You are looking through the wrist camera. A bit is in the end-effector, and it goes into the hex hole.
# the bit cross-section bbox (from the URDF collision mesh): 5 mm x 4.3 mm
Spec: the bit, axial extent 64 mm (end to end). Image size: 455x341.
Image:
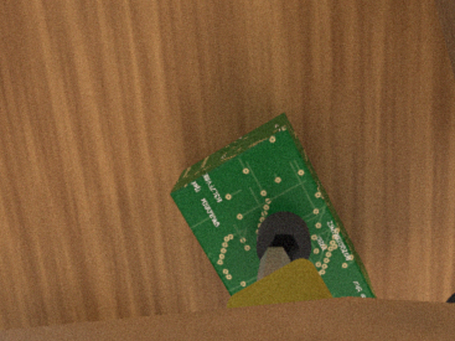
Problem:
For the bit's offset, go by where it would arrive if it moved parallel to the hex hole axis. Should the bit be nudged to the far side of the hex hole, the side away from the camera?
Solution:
Yes

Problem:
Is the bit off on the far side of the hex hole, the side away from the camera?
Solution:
No

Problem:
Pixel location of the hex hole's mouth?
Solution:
(283, 247)

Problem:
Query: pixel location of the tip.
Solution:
(275, 259)

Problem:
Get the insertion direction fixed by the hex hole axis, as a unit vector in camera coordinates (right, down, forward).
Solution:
[0.07, -0.41, 0.91]

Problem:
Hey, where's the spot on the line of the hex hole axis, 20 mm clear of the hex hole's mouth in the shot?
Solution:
(285, 283)

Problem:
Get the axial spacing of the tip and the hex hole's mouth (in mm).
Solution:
16 mm

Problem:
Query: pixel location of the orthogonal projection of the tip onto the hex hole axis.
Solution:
(285, 275)

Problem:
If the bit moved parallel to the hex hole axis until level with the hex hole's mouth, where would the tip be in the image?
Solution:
(275, 233)

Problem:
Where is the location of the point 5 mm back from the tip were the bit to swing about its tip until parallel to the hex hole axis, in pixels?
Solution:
(275, 268)
